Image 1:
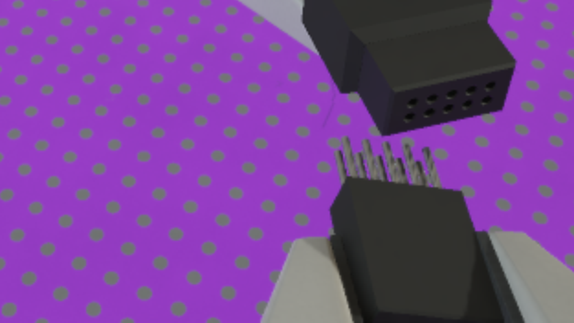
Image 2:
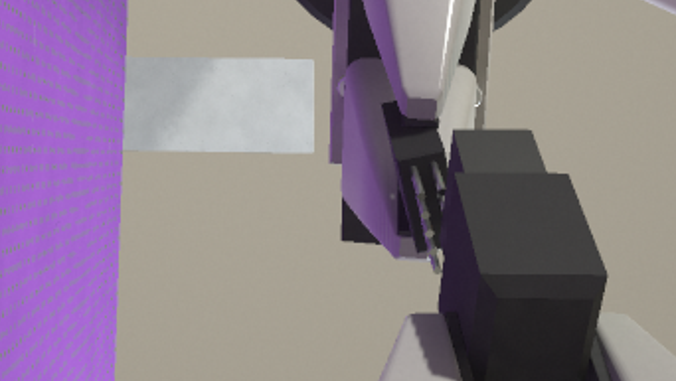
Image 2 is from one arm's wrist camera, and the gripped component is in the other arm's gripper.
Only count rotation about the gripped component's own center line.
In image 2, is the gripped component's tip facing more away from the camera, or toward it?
toward
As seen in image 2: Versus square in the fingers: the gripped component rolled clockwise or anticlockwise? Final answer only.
anticlockwise
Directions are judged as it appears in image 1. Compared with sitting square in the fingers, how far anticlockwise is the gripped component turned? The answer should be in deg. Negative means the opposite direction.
-14
